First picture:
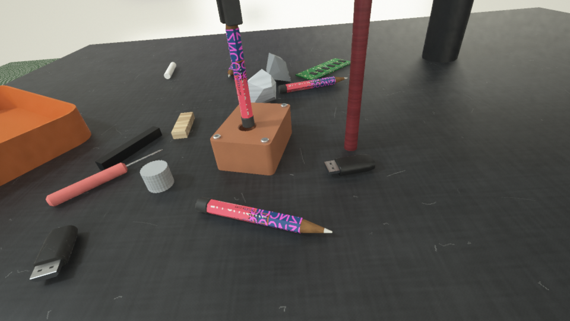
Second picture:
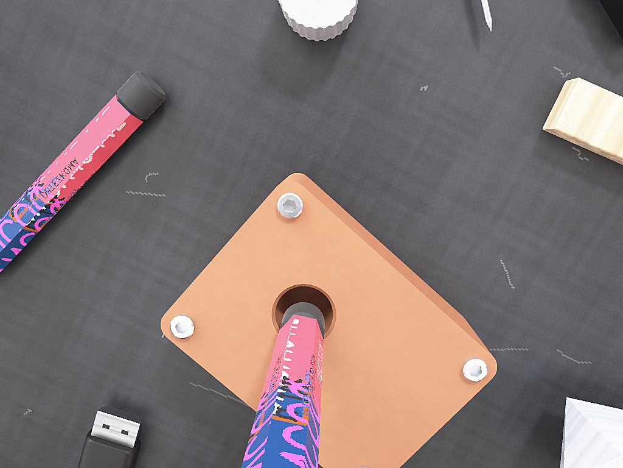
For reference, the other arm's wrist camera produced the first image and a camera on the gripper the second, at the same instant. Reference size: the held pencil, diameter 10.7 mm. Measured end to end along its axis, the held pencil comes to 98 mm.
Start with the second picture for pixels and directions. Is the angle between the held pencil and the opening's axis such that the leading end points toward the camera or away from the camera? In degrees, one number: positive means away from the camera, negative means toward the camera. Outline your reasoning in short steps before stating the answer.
Leading end at [303, 321]
50 mm back along its center line: [287, 426]
If it were straight, that would be at [288, 426]
The difference has a component of 0.0 px away from the camera
At about 5.72 px/mm, that's 0.0 / 5.72 = 0.0 mm
Its back end leans asin(0.0 / 50) = 0° that way
Answer: 0
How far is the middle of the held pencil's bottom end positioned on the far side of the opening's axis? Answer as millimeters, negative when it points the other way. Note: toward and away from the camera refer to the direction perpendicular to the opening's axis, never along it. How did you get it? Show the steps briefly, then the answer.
The second picture: leading end at [303, 321], opening at [303, 315]
The first picture: leading end at [248, 125], opening at [247, 126]
Let g be the gap along the axis, d the offset away from the second picture's camera, and s the offset to the right in the second picture
s ≈ 0.2 mm
In the second picture it looks 1.4 mm out along the axis: 0.33 g + 0.94 d = 1.4
In the first picture it looks 0.3 mm out along the axis: 0.88 g + 0.07 d + 0.47 s = 0.3
Solving: g = 0.1 mm, d = 1.4 mm
Answer: 1.4
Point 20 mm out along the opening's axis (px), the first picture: [243, 105]
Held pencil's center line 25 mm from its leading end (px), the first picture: [244, 98]
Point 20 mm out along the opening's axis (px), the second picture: [299, 345]
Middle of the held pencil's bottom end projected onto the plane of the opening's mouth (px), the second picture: [303, 320]
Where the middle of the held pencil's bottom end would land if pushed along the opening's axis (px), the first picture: [248, 125]
